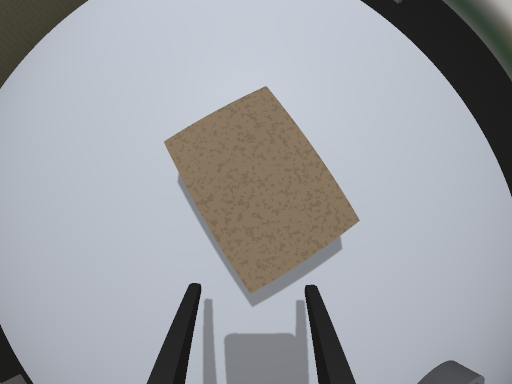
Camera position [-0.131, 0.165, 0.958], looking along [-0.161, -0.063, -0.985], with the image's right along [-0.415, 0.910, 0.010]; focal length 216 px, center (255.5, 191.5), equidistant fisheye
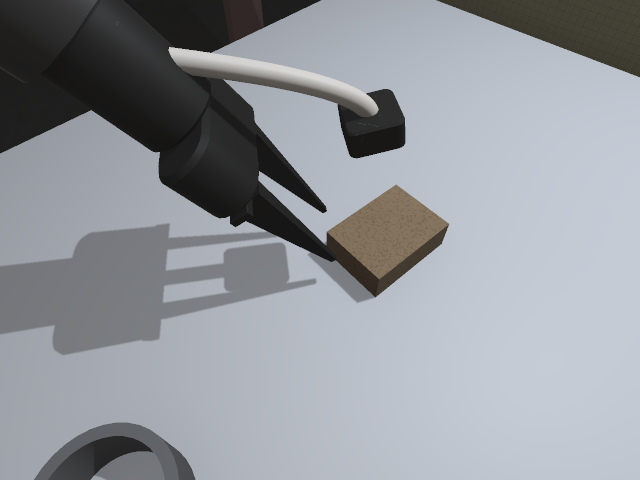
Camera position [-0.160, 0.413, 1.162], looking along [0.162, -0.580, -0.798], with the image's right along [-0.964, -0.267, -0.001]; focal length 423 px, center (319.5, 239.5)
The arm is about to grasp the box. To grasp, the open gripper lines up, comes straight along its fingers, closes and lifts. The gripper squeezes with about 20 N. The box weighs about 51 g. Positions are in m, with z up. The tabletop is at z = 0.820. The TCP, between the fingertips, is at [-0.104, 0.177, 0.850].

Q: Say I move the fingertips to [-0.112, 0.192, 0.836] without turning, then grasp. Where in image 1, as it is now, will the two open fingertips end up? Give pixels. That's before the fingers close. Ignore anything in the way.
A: [236, 278] and [327, 276]

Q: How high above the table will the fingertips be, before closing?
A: 0.016 m

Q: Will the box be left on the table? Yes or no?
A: Yes

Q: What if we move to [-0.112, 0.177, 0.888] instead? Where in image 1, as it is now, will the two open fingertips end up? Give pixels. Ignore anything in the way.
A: [184, 293] and [339, 293]
